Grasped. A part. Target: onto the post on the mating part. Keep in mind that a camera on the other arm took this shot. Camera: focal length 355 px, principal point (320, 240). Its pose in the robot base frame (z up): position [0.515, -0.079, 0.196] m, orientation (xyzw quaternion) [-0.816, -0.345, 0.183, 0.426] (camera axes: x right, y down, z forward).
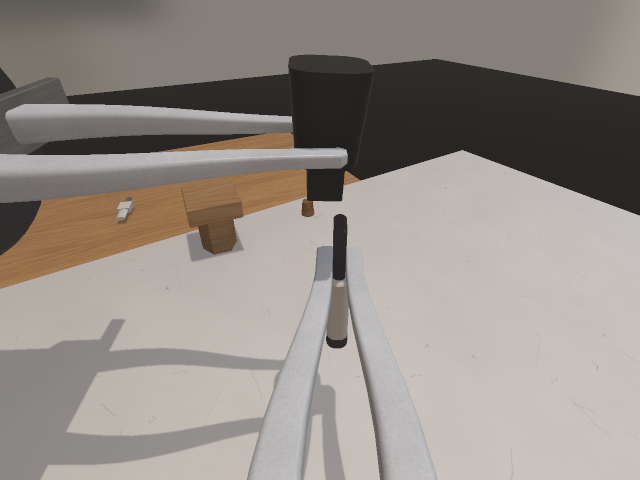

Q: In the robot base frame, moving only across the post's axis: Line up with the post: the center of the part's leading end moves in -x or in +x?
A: +x
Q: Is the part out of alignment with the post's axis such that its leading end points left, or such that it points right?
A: left
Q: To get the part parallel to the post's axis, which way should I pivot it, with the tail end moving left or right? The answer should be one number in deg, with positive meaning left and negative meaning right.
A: 3
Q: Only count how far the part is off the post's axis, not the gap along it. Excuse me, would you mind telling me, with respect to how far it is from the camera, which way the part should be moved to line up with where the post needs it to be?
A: Nearer the camera
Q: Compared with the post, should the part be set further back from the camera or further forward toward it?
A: Further forward
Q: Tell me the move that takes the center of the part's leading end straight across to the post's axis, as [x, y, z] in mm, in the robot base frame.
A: [8.7, 0.8, -0.1]
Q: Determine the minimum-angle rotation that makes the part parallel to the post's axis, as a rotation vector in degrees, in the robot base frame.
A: [2, -2, 0]
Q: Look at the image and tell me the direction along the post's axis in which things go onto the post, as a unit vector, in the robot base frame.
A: [-0.01, 0.01, -1.00]
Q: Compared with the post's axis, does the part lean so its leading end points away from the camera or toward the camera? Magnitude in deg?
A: 0 degrees
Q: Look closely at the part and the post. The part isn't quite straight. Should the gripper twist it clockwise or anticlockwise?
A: clockwise
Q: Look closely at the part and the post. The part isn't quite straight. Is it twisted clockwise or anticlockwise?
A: anticlockwise
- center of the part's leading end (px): (323, 188)
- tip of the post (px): (340, 221)
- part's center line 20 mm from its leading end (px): (326, 137)
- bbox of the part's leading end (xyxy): [306, 176, 342, 201]
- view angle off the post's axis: 58 degrees
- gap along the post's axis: 11.4 mm
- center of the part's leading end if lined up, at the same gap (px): (341, 195)
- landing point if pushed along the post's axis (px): (323, 213)
